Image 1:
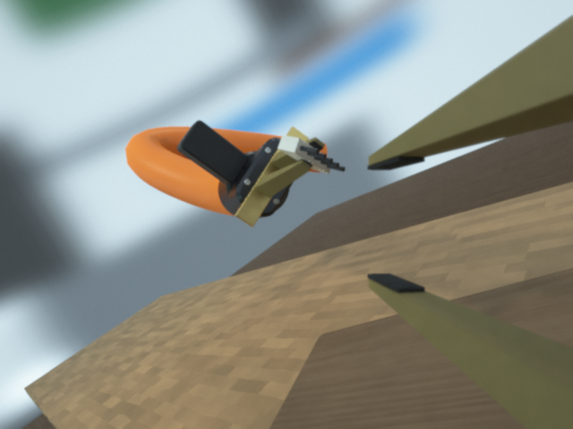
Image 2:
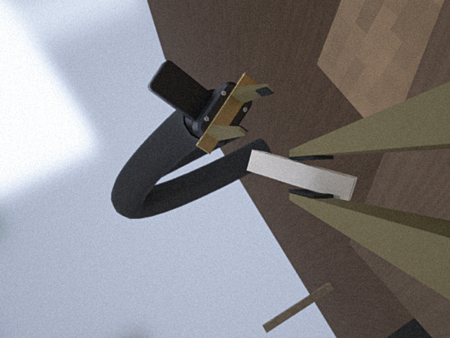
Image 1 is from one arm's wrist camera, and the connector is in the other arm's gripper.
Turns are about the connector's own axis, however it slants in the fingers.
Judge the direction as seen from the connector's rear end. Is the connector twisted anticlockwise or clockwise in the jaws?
clockwise

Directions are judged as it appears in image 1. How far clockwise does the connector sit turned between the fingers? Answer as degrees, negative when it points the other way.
-16

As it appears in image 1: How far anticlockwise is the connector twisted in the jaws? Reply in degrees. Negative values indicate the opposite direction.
16

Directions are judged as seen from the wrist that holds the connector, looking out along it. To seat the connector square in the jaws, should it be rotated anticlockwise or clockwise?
anticlockwise
